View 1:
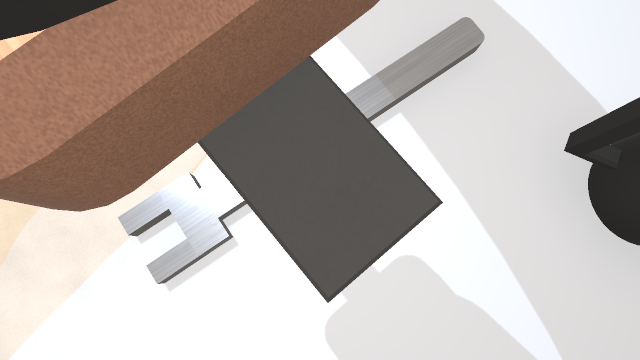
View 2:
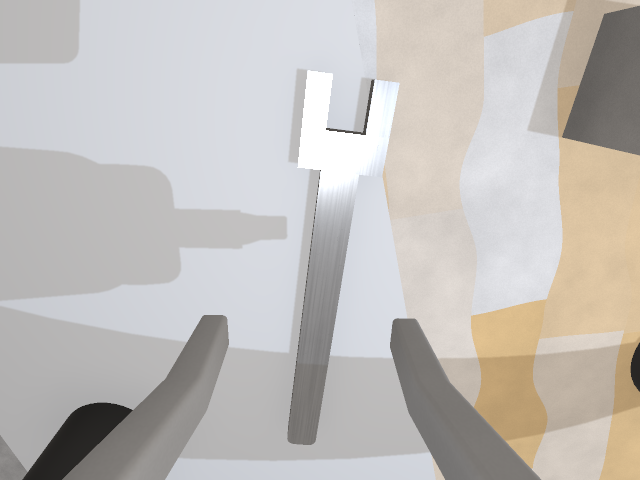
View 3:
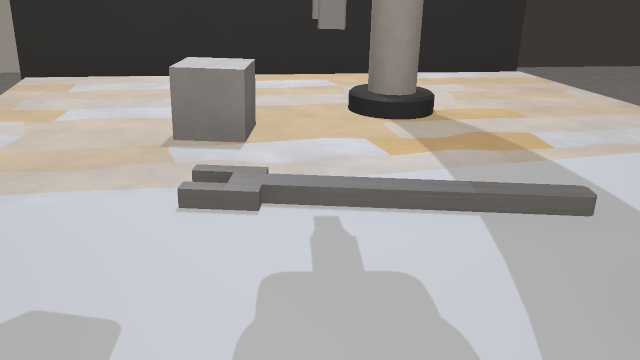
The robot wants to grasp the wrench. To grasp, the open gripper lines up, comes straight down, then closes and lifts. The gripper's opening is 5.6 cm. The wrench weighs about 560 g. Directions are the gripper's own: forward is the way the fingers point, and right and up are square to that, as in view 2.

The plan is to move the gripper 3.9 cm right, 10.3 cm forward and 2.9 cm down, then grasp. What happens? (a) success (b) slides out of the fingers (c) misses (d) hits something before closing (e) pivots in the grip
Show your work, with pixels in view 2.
Open fingertips: [329, 272] and [420, 274]
Their height above the table: 0.5 cm
Way in: a finger hits the wrench at [328, 287].
Answer: d
